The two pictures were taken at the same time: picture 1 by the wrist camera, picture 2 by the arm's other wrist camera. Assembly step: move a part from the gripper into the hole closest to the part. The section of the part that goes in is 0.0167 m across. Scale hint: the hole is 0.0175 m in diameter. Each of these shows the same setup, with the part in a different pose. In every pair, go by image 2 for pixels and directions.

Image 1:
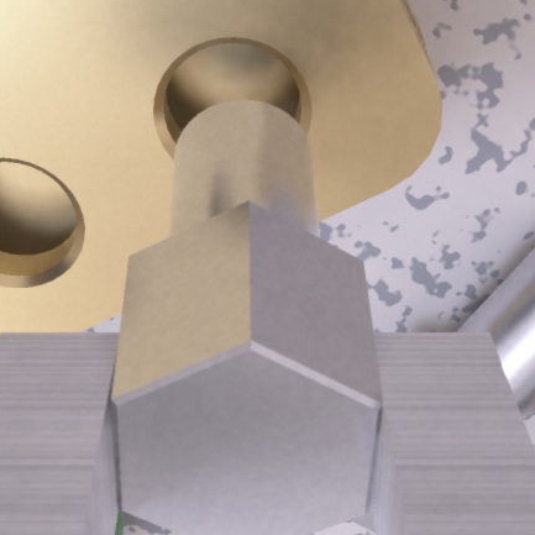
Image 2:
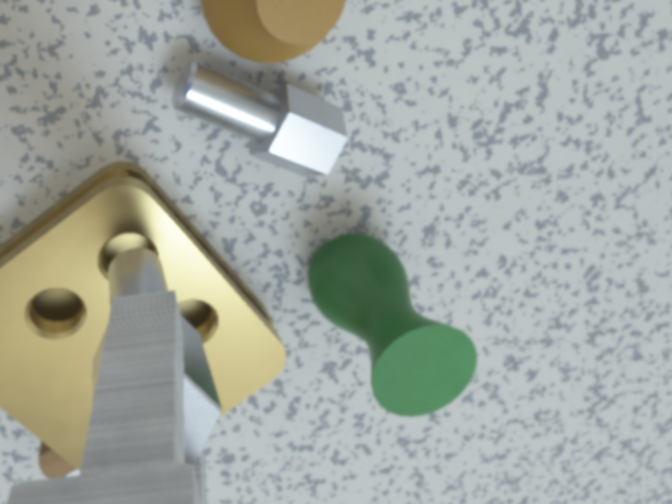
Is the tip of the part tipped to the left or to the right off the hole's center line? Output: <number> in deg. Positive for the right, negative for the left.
-3
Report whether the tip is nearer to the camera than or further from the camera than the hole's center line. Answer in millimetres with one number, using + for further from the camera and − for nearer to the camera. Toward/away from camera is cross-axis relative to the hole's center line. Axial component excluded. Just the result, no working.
-2
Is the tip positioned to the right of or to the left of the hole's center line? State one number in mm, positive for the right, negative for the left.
+2
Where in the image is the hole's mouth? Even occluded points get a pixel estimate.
[128, 259]
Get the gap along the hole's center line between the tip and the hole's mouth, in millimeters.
8

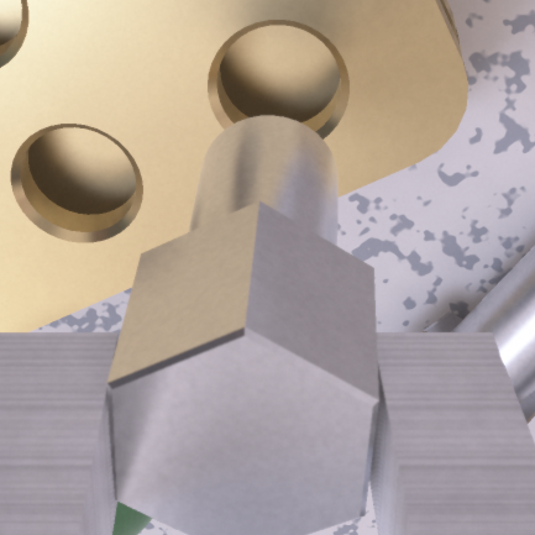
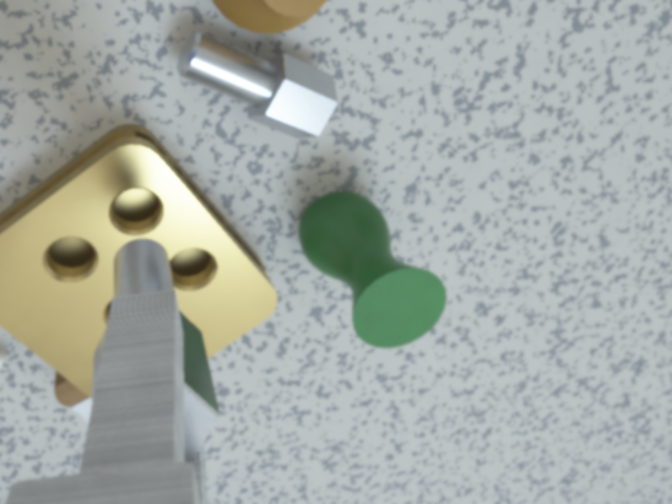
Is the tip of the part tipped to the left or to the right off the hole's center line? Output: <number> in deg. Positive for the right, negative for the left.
0
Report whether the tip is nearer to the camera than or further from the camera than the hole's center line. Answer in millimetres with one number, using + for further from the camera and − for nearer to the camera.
0
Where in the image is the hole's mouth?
[136, 212]
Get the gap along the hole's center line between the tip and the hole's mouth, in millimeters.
26

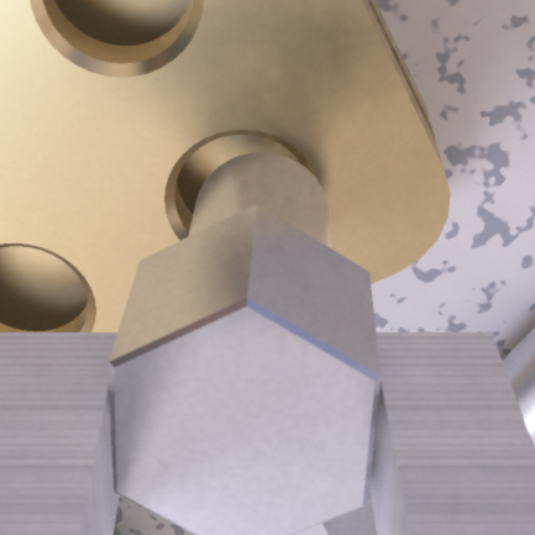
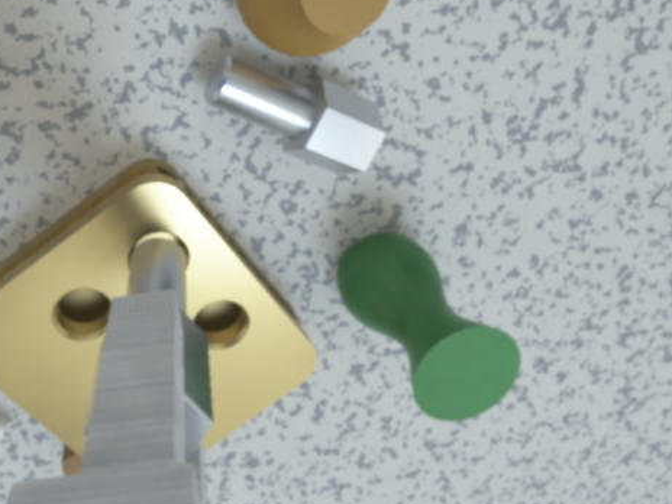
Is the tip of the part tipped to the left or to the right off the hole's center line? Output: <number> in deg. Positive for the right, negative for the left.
+8
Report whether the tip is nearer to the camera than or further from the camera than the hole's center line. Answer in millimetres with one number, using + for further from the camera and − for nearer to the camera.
-2
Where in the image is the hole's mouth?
[159, 259]
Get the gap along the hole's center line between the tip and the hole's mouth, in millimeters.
3

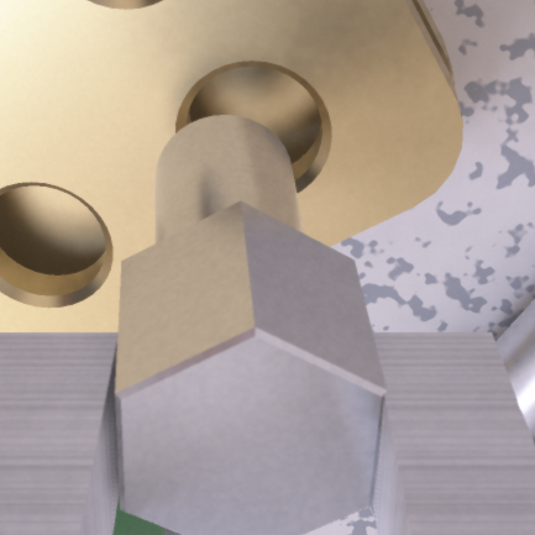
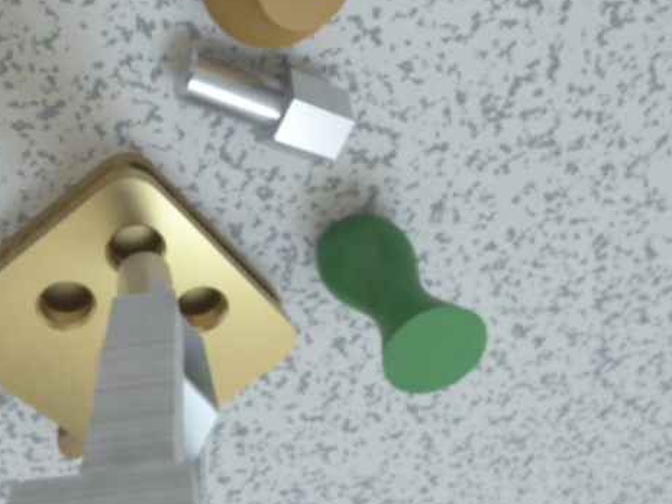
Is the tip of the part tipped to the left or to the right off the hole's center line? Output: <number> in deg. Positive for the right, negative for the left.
+1
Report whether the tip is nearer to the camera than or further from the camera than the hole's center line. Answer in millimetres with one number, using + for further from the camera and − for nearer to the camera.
+3
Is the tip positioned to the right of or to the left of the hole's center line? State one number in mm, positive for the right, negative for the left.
+2
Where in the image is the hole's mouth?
[136, 251]
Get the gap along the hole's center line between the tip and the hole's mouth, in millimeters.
8

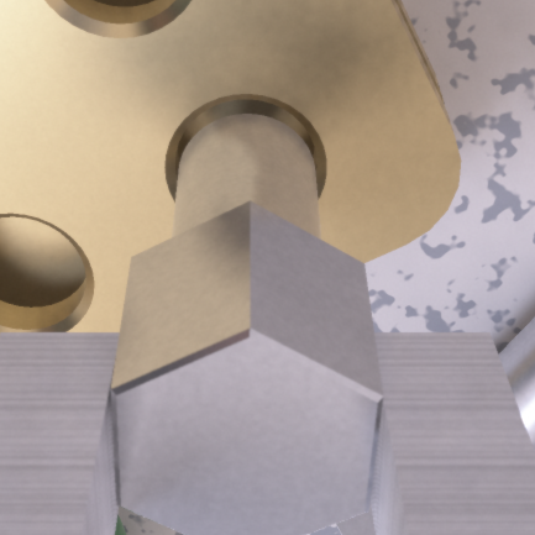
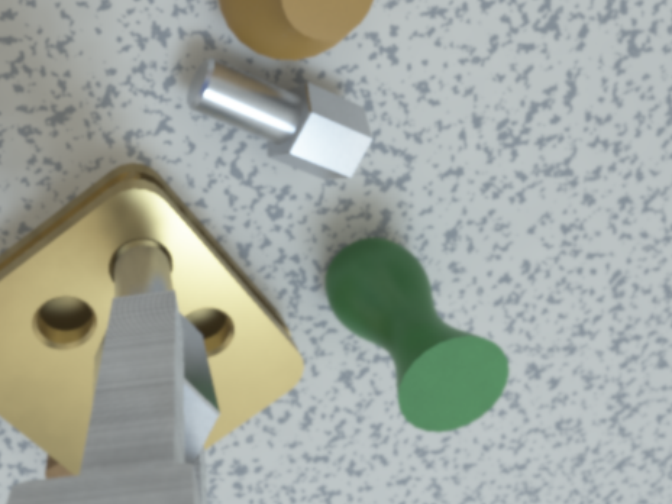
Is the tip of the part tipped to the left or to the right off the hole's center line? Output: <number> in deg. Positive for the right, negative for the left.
0
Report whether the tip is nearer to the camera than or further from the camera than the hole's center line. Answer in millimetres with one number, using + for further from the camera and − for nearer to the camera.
0
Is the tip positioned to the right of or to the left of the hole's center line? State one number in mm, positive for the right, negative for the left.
0
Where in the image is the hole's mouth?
[141, 266]
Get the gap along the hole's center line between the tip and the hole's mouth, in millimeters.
0

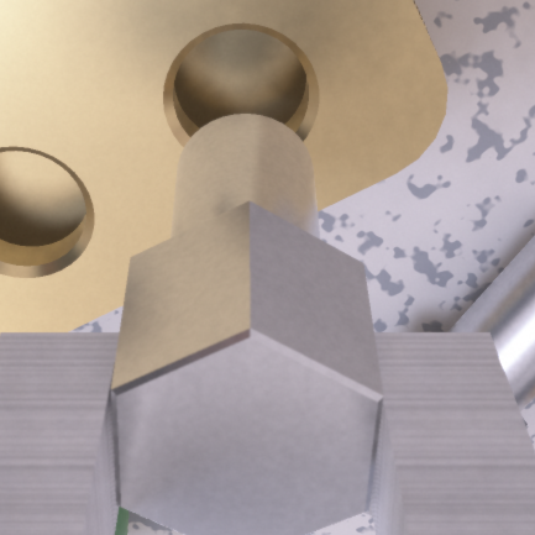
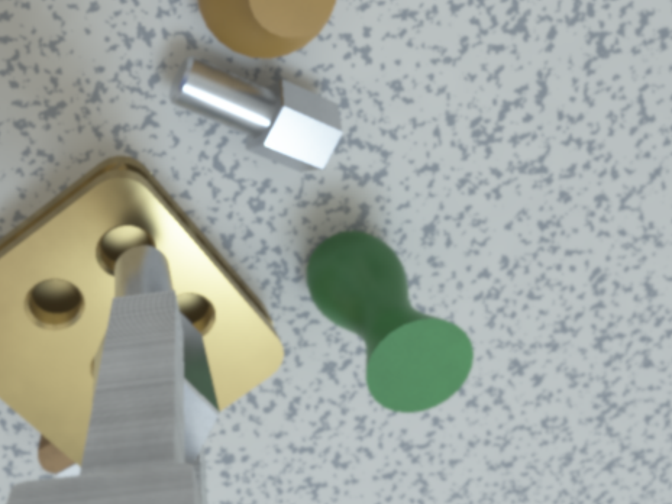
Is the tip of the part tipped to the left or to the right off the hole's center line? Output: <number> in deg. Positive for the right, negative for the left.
-1
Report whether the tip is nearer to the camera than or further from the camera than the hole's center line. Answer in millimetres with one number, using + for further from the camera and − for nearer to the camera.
-1
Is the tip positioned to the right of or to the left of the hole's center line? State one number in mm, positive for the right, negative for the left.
+5
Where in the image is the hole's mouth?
[126, 251]
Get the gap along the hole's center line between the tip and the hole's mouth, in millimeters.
10
